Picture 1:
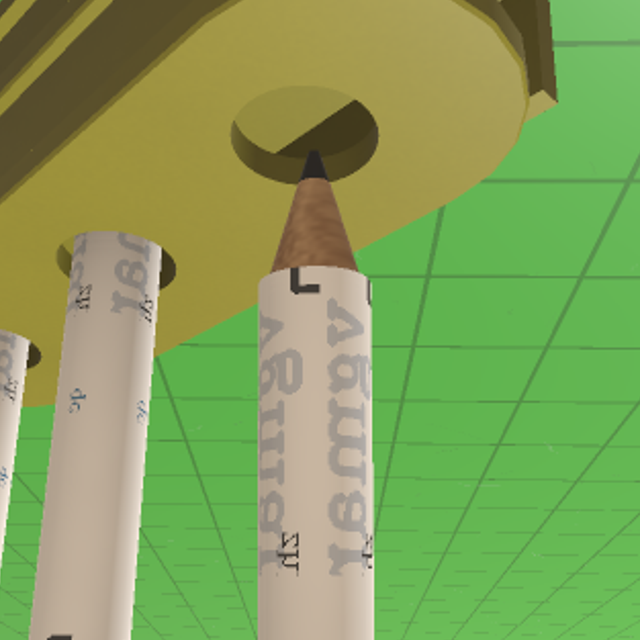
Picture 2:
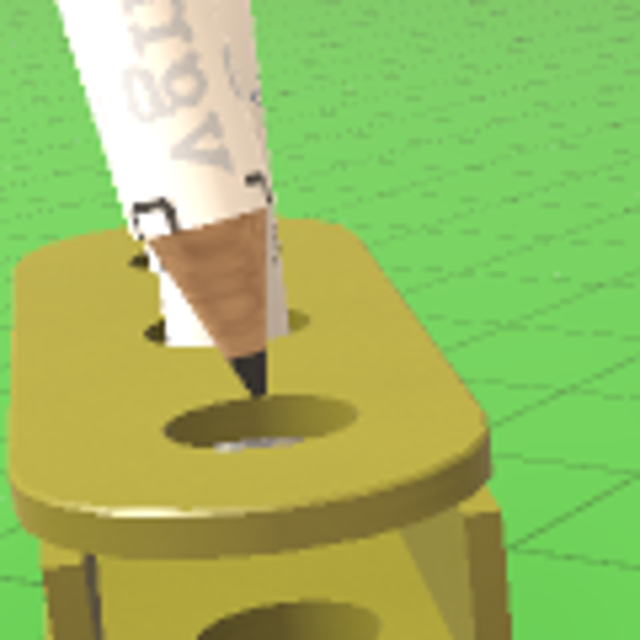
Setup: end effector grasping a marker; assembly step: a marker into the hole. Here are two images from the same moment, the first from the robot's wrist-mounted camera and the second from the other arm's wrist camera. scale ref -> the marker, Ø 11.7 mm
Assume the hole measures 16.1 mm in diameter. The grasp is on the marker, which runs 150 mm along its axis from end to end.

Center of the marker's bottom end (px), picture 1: (314, 152)
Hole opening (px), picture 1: (304, 138)
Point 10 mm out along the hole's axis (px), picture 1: (302, 217)
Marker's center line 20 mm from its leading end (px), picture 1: (314, 334)
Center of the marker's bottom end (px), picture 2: (259, 395)
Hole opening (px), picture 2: (262, 421)
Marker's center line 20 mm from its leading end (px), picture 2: (184, 155)
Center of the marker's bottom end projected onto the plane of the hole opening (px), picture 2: (263, 425)
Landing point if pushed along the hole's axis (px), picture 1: (314, 132)

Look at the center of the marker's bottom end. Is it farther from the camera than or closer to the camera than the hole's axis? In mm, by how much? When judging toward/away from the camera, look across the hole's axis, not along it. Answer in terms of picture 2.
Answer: 1.5 mm closer

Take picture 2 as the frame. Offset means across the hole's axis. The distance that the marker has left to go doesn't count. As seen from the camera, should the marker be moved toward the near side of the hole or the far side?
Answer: far

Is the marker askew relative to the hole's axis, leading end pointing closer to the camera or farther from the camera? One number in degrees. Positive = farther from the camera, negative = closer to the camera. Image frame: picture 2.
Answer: -7

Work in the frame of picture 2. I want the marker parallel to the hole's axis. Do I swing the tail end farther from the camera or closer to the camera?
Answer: Closer

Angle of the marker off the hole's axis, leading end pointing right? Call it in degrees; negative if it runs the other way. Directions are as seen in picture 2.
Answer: 10

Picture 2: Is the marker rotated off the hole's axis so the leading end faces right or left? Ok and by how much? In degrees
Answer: 10° right

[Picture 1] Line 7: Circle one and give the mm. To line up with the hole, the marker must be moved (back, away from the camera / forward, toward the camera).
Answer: Back, away from the camera, 1.0 mm
